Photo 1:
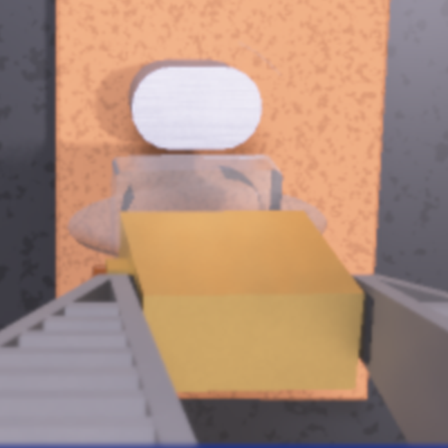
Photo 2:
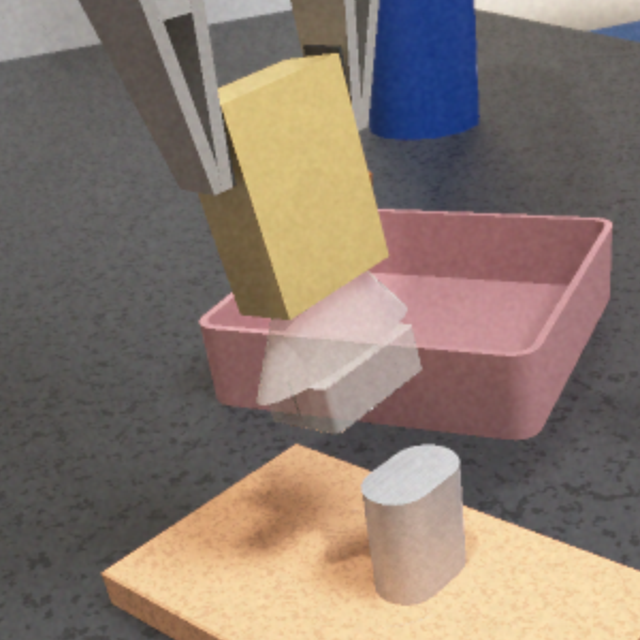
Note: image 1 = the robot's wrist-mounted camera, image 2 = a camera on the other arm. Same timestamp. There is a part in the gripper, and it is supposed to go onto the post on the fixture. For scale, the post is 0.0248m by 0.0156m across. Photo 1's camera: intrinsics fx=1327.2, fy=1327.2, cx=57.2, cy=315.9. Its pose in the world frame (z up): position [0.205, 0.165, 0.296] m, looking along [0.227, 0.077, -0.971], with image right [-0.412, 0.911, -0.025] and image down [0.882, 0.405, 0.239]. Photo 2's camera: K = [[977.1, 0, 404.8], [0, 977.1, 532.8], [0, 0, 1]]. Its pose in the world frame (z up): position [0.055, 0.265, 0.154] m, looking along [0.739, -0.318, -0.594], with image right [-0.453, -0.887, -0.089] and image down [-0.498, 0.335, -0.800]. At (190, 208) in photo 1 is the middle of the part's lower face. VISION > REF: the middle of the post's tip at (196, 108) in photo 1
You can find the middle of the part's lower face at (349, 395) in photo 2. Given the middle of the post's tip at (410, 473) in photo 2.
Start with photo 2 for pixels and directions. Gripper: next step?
Tilt the part's tail end 8 degrees right and 3 degrees towards the camera, pivoting on its leading end. Shift the part 1.12 cm right and 1.32 cm towards the camera. Then slide it straight on.
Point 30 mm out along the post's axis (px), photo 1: (210, 123)
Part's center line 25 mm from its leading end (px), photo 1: (209, 251)
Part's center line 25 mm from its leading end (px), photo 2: (317, 287)
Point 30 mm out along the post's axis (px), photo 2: (397, 347)
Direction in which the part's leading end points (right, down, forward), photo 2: [0.23, 0.80, 0.55]
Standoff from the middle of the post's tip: 1.37 cm
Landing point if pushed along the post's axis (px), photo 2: (356, 448)
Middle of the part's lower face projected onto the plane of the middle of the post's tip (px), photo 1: (184, 197)
